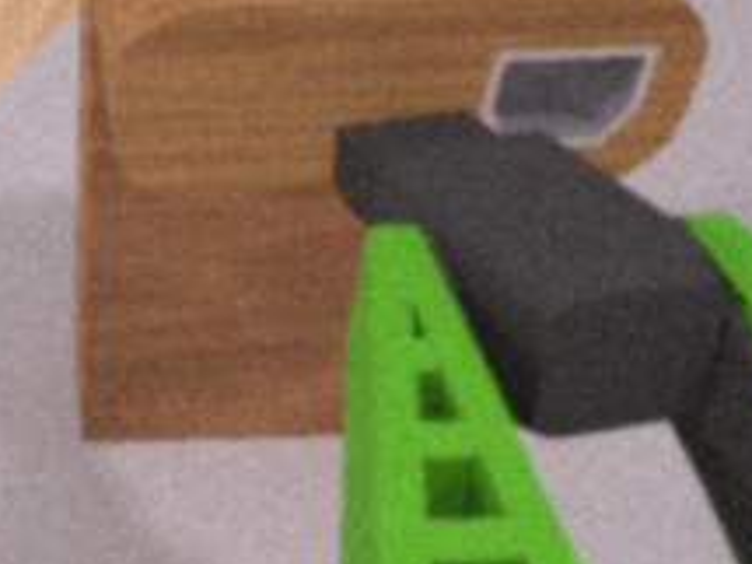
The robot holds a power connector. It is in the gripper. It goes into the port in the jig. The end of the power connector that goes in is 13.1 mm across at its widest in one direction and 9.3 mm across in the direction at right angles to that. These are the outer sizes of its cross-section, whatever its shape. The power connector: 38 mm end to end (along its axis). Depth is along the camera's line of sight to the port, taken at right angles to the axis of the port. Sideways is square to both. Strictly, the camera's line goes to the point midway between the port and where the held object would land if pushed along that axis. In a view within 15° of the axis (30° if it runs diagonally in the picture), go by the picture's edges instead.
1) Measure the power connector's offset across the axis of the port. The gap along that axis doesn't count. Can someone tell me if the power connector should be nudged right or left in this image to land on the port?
It should be nudged right.
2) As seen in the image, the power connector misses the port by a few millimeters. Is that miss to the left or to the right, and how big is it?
To the left, 16.2 mm
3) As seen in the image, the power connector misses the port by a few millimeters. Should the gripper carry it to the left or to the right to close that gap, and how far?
To the right, 16.2 mm
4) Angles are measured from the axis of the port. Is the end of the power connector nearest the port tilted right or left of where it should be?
left
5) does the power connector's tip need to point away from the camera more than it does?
no
